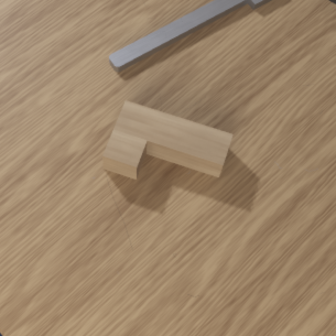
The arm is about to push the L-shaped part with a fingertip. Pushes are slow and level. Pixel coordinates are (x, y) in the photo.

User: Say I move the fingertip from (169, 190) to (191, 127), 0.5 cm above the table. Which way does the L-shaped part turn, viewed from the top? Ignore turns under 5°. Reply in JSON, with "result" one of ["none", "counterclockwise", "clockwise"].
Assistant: {"result": "counterclockwise"}
